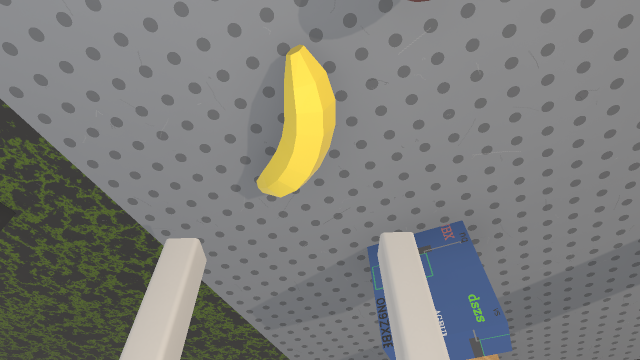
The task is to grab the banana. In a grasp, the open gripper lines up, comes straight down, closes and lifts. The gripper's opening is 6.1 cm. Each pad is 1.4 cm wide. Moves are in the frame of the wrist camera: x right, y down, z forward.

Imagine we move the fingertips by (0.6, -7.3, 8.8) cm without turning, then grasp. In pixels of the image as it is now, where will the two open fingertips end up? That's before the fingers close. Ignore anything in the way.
(260, 98) and (363, 96)

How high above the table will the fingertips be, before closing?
0.8 cm

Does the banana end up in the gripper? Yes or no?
Yes

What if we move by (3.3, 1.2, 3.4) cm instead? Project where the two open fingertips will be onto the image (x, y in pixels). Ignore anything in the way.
(302, 262) and (439, 258)

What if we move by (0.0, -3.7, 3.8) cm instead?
(230, 153) and (364, 149)
